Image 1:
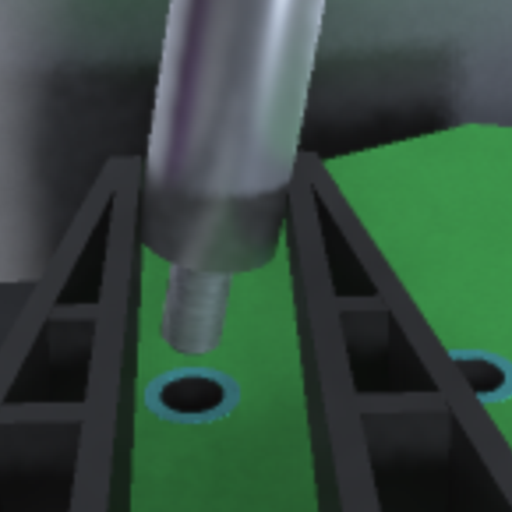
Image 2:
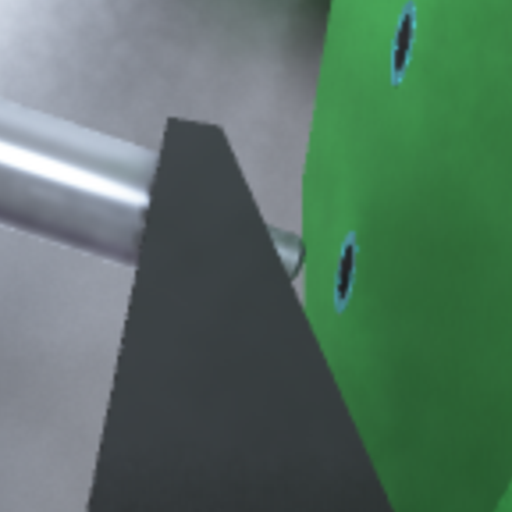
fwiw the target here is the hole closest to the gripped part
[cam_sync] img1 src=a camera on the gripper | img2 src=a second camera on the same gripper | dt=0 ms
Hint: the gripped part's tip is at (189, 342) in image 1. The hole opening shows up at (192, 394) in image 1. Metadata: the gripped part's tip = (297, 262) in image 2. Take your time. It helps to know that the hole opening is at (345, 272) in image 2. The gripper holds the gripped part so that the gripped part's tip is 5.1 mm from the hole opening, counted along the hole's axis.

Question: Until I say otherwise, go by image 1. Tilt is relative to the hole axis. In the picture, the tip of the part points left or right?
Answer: left
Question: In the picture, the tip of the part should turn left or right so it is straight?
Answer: right
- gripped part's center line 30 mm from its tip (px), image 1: (241, 35)
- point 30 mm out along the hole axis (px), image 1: (179, 88)
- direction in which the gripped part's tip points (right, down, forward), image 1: [-0.14, 0.92, 0.36]
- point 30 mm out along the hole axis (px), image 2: (65, 224)
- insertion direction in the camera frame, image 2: [0.98, 0.18, 0.07]
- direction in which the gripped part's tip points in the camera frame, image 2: [0.93, 0.33, 0.15]
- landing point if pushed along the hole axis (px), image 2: (344, 270)
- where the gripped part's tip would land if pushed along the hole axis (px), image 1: (191, 391)
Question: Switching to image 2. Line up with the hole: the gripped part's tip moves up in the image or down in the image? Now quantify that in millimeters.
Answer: 0 mm
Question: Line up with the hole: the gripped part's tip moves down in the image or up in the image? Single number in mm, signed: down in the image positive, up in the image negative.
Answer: 0
